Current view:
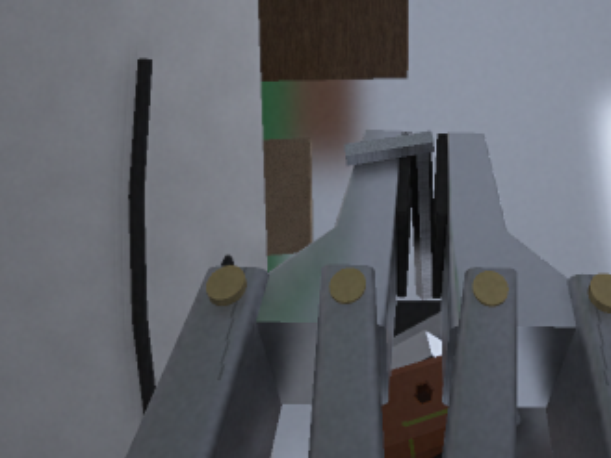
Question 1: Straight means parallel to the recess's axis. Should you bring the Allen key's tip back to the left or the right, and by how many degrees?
The left, 4°
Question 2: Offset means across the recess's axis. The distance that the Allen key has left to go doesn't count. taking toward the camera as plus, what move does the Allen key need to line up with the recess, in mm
+2.0 mm
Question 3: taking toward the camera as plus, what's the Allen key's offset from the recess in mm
-2.0 mm
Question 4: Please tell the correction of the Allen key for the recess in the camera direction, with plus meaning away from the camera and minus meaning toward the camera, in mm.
-2.0 mm
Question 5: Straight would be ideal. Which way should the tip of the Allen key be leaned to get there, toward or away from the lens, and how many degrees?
Away from the lens, 10°
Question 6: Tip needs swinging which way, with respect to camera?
Away from the camera.
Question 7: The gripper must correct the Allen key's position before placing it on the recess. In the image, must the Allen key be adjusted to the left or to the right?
To the right
